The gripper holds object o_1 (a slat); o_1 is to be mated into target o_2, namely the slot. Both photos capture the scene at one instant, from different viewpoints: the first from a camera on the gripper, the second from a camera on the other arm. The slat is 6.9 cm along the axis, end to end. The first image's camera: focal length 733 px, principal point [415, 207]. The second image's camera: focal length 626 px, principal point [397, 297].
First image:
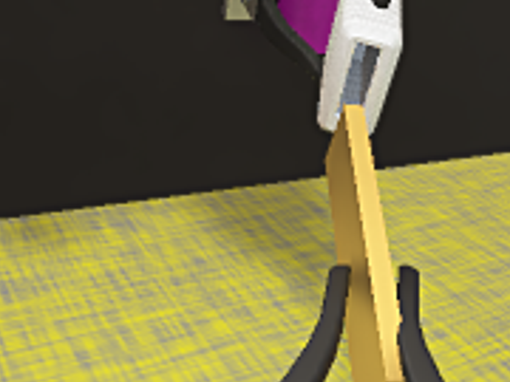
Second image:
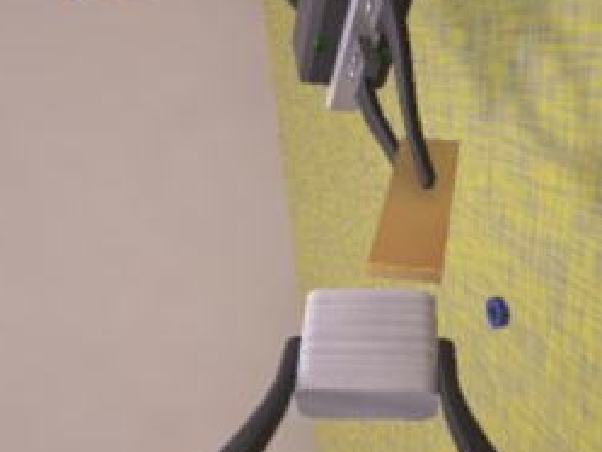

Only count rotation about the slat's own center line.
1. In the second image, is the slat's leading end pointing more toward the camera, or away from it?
Toward
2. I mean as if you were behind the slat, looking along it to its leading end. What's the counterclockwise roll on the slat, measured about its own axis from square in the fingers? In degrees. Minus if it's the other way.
-18
